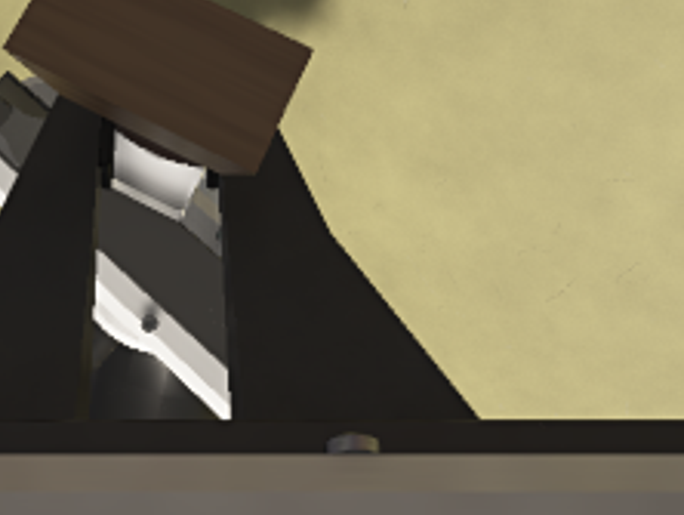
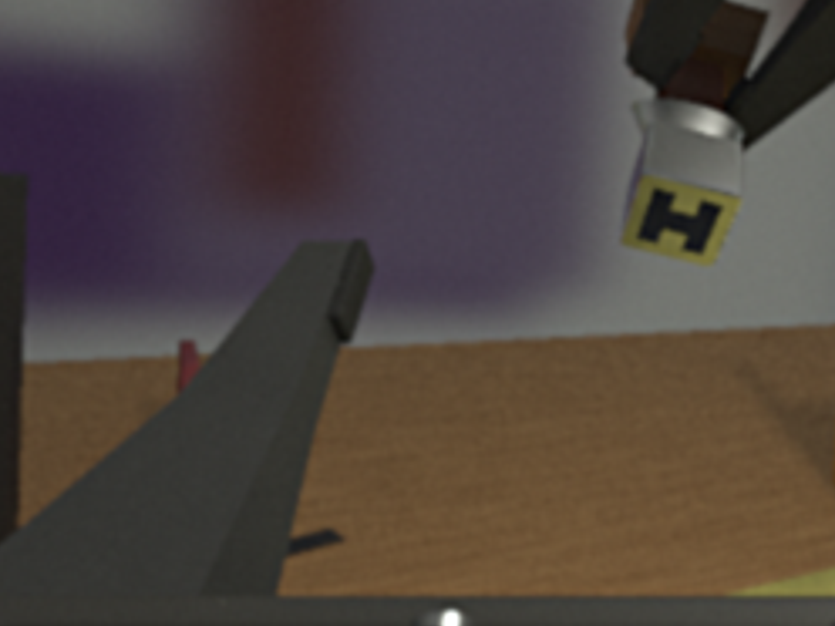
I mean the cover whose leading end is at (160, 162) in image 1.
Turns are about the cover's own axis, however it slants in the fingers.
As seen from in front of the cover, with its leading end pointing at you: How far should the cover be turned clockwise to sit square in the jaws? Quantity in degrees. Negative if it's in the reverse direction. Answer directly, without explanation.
+27
